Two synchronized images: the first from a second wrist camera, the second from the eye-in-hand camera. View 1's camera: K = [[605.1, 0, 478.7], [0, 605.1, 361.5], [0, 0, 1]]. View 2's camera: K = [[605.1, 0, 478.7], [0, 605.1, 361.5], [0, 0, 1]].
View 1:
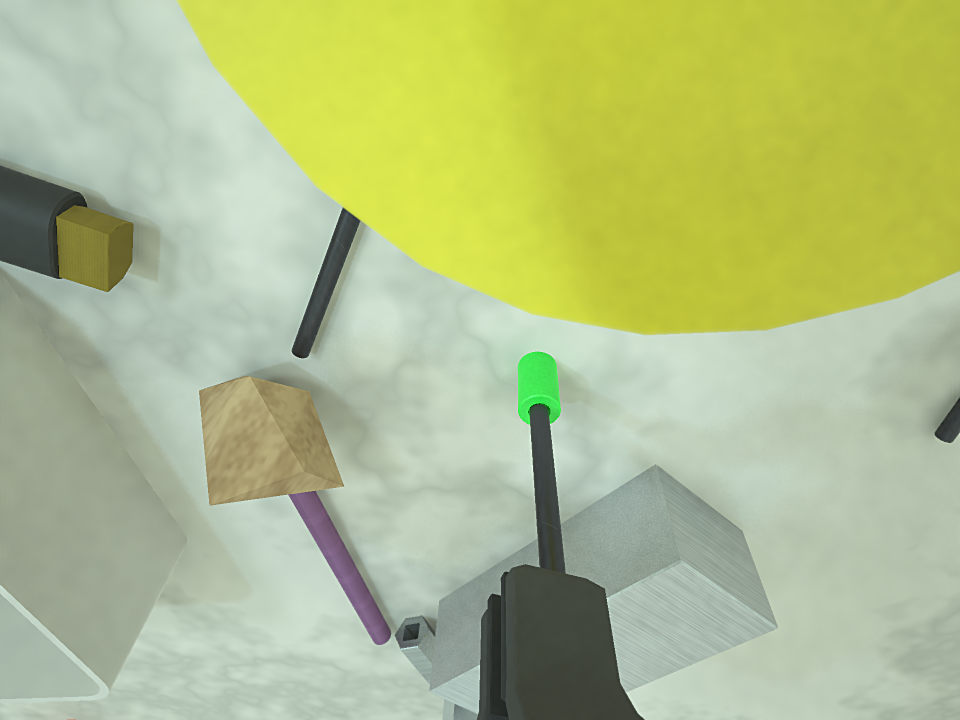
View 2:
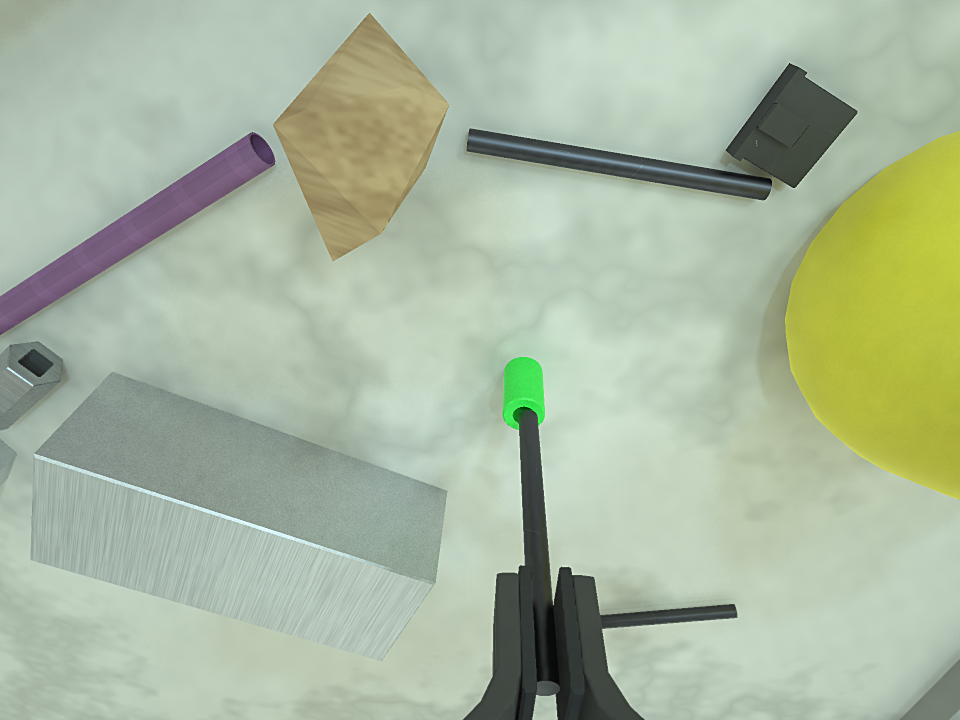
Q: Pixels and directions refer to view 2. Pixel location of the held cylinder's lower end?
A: [528, 417]

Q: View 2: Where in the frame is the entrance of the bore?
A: [523, 415]

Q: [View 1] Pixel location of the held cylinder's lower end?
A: [539, 411]

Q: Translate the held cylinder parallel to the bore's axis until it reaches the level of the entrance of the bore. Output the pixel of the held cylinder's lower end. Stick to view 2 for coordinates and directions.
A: [528, 413]

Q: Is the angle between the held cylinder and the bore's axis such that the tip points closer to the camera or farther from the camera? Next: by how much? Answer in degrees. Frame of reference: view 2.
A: 1° closer

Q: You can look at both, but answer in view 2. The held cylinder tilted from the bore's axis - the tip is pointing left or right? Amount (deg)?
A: 1° left

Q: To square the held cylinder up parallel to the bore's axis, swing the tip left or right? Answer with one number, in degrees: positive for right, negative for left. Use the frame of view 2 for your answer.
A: 1

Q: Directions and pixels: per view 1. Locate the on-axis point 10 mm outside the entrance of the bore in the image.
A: [540, 439]

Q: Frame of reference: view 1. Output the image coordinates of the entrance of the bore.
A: [539, 411]

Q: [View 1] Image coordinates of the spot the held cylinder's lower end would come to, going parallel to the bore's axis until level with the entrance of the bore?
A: [538, 408]

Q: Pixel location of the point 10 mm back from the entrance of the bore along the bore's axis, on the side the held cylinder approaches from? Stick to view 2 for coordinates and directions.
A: [524, 441]

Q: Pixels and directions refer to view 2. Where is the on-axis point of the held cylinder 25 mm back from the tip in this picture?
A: [532, 491]

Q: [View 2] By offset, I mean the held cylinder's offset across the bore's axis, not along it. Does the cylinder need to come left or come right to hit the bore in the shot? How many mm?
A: Left, 1.1 mm

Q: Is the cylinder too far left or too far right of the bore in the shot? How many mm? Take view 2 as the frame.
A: Right, 1.1 mm

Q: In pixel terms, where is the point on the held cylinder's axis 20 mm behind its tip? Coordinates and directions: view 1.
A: [543, 469]
